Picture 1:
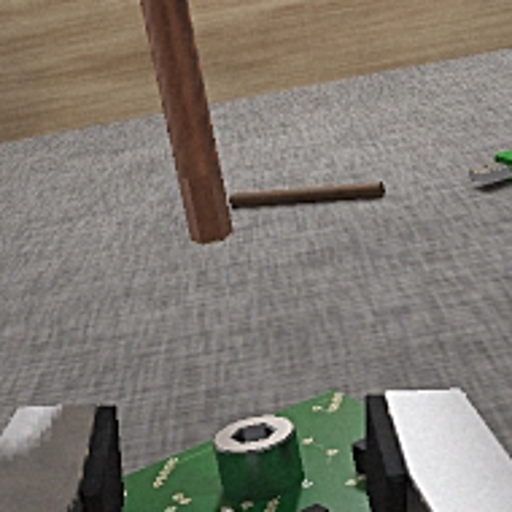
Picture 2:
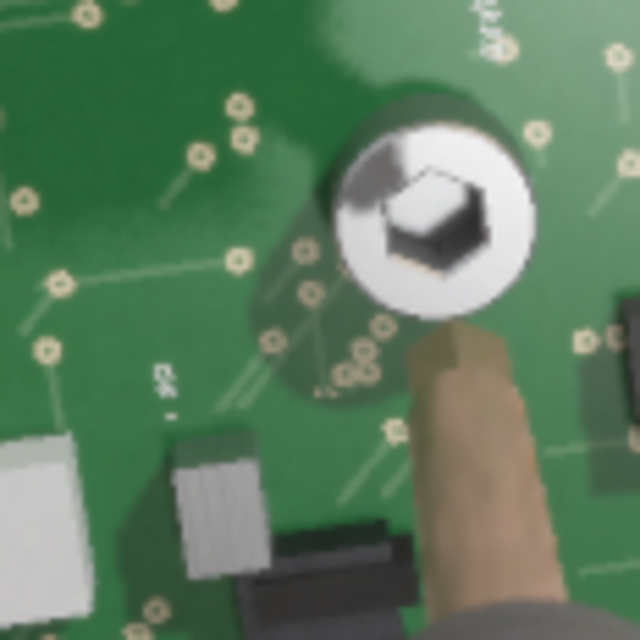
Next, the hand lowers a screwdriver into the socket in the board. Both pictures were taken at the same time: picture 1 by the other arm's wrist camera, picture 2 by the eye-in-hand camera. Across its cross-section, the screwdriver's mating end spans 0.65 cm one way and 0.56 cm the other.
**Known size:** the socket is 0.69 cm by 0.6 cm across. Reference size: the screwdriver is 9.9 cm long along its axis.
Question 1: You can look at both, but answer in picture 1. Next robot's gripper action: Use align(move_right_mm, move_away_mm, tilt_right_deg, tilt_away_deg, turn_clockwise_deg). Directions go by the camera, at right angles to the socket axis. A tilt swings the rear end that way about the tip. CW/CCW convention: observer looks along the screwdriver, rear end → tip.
align(0.1, 0.0, 0, 0, 0)

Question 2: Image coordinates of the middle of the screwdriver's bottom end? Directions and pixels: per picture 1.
(212, 238)

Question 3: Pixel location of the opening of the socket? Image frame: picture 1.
(253, 433)

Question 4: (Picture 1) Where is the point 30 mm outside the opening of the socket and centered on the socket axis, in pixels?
(215, 249)

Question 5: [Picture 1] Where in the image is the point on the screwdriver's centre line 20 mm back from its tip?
(184, 102)

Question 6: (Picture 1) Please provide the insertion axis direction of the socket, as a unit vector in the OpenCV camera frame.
[0.17, 0.91, 0.38]

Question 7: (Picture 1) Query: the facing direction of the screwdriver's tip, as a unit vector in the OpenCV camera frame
[0.17, 0.91, 0.38]

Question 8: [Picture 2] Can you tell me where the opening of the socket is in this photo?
(436, 224)

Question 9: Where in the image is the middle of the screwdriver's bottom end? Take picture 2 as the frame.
(457, 369)

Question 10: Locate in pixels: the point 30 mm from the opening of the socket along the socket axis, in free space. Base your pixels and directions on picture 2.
(458, 360)

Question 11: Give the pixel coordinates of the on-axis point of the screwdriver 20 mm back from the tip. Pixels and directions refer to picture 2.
(477, 486)

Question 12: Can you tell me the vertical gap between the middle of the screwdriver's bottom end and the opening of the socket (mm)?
31.7 mm

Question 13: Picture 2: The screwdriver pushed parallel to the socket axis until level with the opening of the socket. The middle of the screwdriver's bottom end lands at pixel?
(434, 224)

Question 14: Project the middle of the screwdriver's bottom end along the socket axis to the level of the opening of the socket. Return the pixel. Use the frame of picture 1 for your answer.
(252, 433)
